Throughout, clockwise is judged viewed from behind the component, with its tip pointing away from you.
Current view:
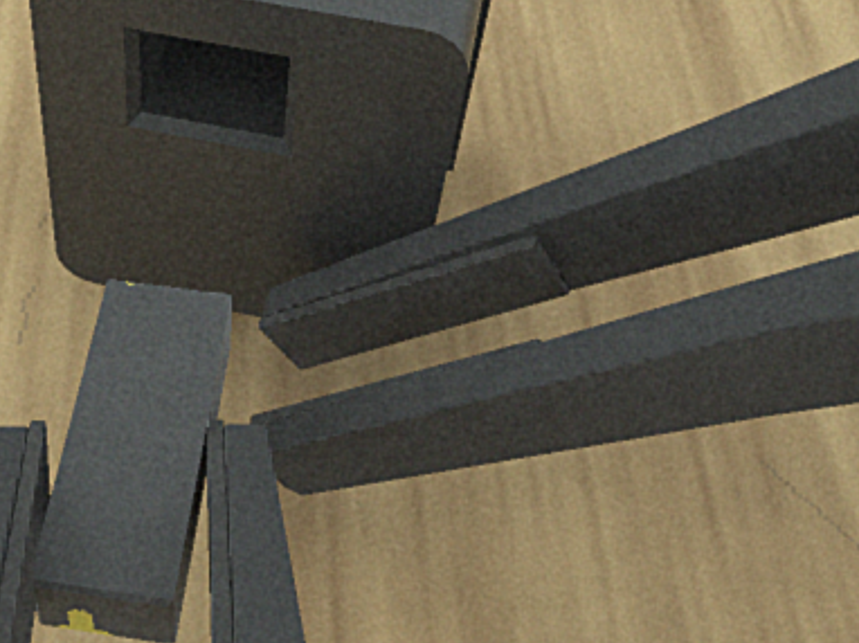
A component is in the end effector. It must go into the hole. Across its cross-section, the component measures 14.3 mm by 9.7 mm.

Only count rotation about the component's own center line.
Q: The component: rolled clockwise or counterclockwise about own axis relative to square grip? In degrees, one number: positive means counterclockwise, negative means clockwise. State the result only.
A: 0.6

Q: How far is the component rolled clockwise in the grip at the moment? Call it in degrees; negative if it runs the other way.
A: -0.6
